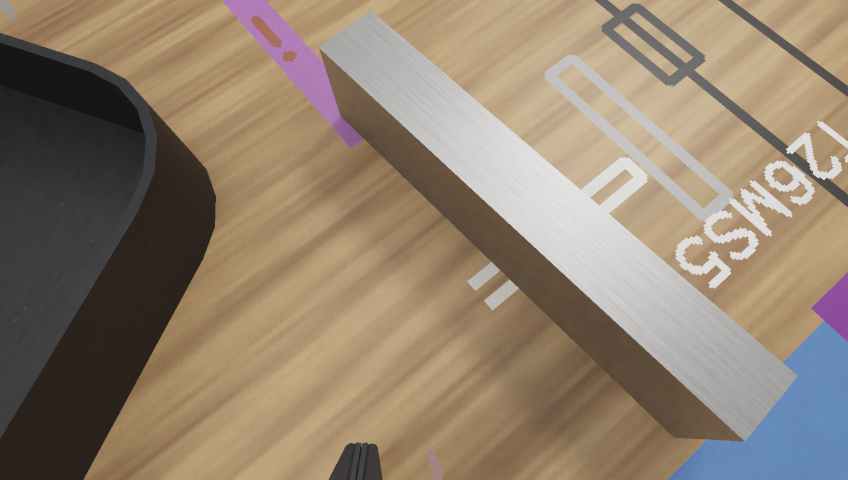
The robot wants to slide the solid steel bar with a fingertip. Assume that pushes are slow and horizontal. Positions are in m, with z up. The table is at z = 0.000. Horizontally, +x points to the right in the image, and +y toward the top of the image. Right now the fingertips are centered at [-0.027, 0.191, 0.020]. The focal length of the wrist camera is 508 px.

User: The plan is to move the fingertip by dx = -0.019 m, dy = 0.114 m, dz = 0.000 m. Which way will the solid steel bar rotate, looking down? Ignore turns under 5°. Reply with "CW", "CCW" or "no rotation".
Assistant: no rotation

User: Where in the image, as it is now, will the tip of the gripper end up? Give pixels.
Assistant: [312, 17]
